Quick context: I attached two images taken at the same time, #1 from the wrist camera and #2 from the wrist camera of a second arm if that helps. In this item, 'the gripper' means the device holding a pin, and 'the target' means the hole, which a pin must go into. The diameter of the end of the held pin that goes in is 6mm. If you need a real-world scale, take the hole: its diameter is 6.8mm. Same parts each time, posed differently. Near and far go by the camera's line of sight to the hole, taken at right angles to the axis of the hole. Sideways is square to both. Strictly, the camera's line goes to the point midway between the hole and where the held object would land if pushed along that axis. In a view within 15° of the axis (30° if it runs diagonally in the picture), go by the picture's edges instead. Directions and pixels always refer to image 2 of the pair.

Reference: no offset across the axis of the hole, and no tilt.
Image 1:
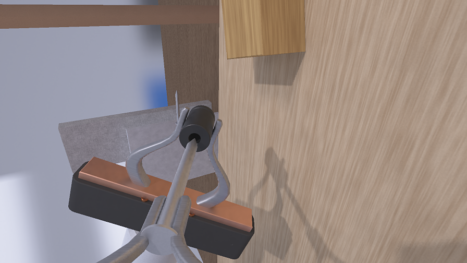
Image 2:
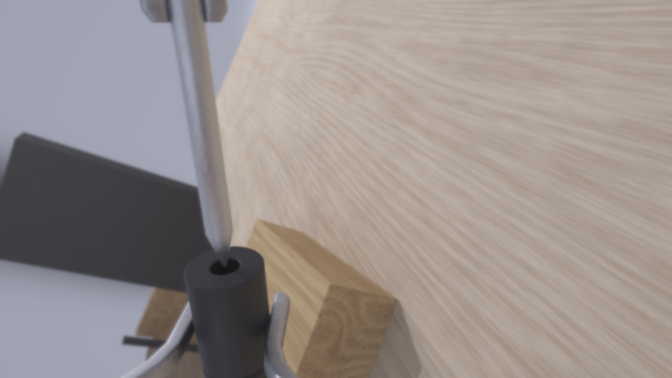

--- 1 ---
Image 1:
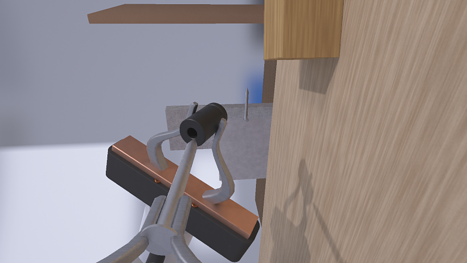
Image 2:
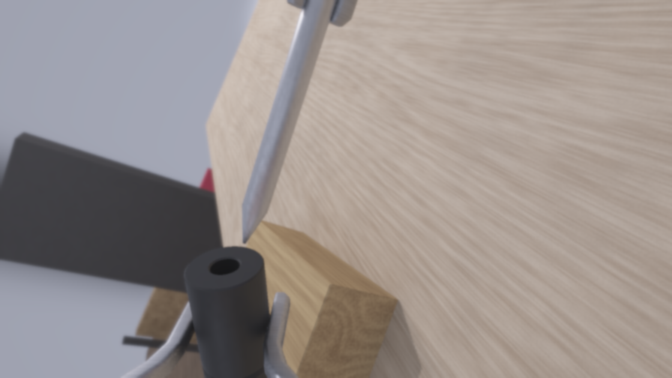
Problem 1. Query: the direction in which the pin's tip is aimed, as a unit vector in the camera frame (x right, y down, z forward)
[-0.33, 0.91, 0.23]

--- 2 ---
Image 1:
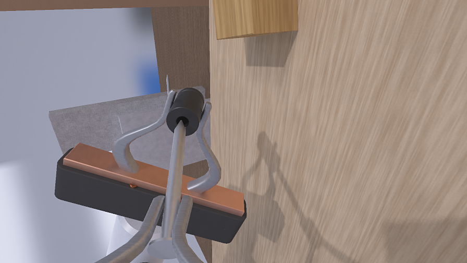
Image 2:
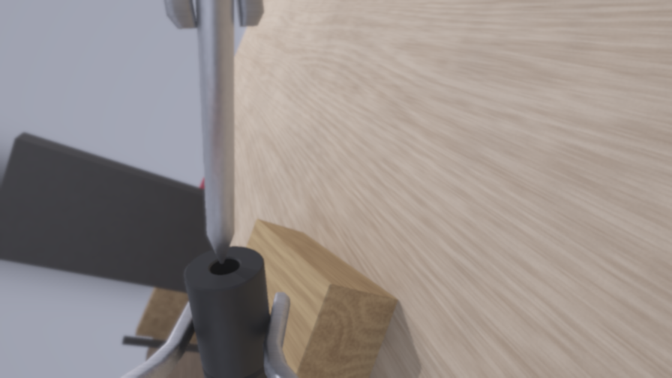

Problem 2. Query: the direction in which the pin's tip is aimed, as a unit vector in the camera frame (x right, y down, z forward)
[-0.13, 0.85, 0.51]

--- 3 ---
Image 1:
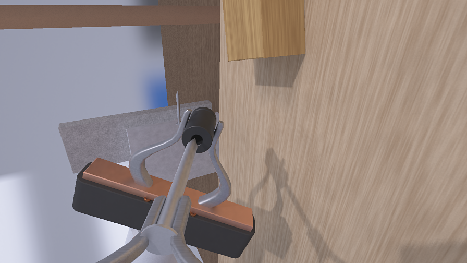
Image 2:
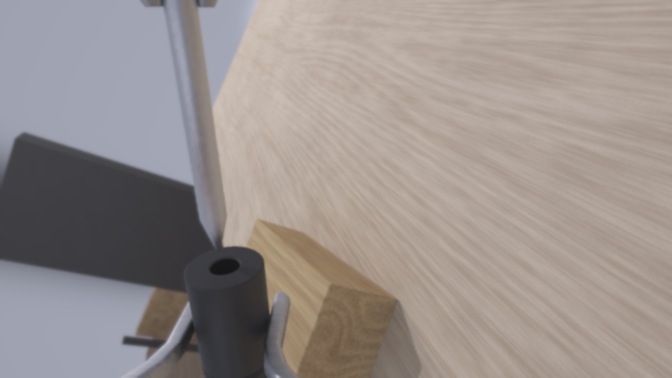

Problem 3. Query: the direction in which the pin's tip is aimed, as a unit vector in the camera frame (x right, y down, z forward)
[0.01, 0.92, 0.38]

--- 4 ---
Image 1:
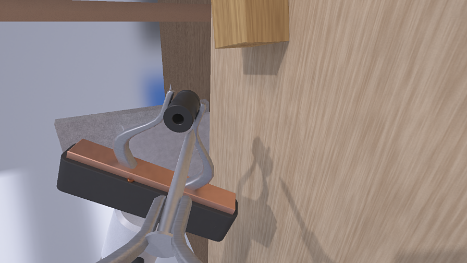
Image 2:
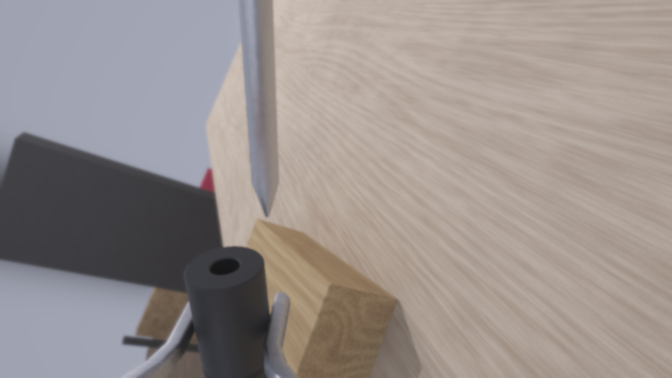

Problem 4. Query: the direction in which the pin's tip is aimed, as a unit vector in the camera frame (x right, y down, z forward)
[-0.04, 0.88, 0.48]
